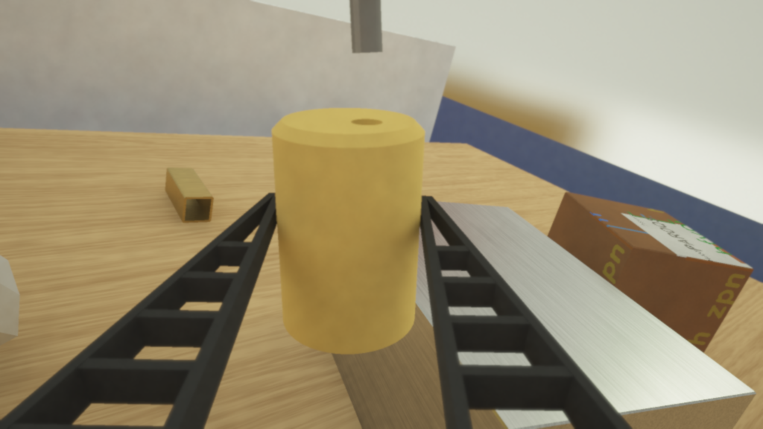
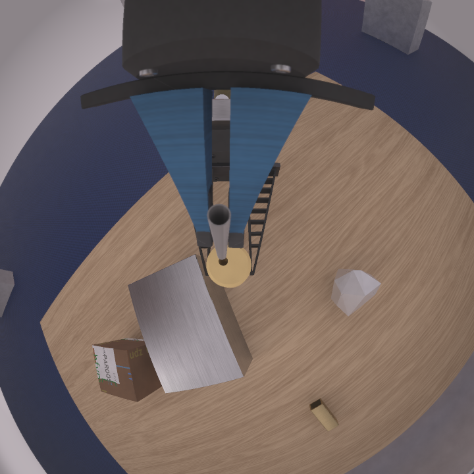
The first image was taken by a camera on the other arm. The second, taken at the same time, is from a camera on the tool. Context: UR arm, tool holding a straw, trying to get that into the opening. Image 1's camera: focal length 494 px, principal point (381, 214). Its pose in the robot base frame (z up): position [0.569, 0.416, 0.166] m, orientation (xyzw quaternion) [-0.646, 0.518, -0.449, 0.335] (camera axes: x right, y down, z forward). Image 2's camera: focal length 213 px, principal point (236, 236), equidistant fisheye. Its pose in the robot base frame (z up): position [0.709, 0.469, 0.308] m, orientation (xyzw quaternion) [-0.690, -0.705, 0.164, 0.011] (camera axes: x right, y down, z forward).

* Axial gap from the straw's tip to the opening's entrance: 16.0 mm
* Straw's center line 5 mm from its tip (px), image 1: (366, 28)
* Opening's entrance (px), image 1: (366, 121)
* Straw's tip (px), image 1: (367, 52)
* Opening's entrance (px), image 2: (223, 261)
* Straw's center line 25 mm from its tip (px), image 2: (221, 250)
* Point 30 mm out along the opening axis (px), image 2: (220, 255)
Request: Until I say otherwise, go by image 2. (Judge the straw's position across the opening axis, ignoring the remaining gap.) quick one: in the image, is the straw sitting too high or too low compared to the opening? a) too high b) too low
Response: a
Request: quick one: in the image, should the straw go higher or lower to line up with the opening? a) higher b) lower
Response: b
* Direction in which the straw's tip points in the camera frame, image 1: [0.04, 0.94, 0.33]
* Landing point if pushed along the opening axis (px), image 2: (223, 258)
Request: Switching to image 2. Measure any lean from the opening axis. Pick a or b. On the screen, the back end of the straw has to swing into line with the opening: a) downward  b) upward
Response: b
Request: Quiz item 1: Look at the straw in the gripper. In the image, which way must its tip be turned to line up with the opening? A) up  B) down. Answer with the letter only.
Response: B
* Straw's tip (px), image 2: (221, 255)
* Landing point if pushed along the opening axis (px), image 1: (366, 123)
